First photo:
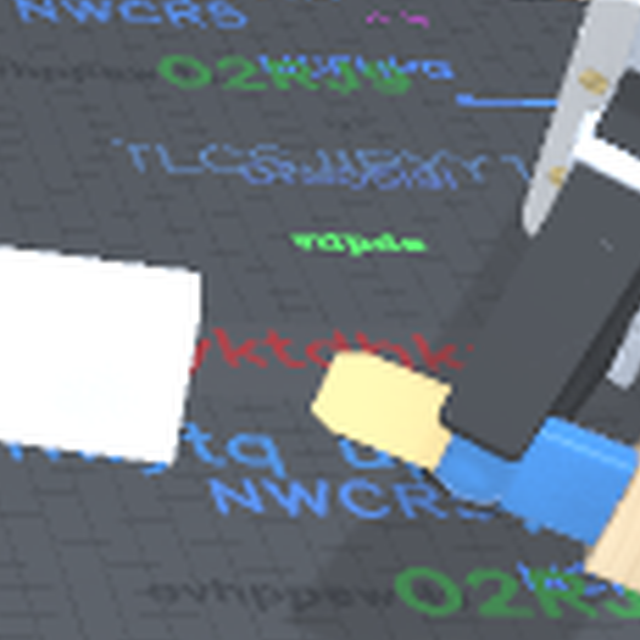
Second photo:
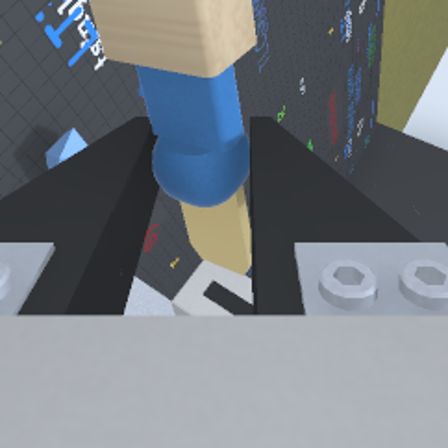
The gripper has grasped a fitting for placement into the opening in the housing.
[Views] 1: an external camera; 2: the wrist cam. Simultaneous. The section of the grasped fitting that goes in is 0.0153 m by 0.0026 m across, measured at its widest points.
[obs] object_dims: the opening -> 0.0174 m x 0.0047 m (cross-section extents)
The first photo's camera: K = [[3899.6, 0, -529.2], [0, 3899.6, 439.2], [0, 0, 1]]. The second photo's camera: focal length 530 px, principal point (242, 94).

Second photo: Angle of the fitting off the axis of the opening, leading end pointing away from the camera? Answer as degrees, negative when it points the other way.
-15

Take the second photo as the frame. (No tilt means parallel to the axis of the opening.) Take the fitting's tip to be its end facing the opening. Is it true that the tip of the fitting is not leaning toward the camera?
No

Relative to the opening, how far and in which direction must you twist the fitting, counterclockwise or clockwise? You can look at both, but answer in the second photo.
Twist it 3° clockwise.

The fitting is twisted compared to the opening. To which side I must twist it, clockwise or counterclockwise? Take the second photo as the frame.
Clockwise

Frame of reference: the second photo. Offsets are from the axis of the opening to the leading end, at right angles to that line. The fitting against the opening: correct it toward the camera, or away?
away

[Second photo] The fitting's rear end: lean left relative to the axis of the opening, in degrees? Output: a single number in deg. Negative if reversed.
+3

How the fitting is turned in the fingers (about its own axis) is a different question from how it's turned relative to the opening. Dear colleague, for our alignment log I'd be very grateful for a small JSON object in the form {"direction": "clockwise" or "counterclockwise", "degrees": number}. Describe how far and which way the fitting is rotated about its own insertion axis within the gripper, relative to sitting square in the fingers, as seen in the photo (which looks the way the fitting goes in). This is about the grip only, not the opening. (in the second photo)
{"direction": "clockwise", "degrees": 32}

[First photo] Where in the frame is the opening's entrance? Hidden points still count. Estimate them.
(186, 368)

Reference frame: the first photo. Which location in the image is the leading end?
(324, 381)

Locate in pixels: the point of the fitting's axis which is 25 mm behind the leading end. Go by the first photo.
(462, 437)

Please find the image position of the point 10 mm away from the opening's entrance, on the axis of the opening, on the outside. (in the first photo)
(245, 376)

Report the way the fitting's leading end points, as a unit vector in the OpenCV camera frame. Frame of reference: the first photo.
[-0.92, -0.38, 0.13]

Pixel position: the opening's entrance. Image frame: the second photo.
(235, 304)

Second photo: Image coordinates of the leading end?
(224, 264)

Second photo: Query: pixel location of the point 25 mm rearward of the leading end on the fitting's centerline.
(206, 175)

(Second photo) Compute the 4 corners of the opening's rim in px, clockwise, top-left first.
(212, 279), (269, 315), (259, 331), (202, 294)

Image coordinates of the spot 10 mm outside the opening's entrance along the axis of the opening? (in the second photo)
(232, 286)

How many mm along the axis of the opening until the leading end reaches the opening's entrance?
23.4 mm

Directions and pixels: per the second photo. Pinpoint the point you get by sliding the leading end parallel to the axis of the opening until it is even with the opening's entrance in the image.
(231, 310)

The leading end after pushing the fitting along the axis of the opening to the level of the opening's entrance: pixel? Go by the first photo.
(186, 363)
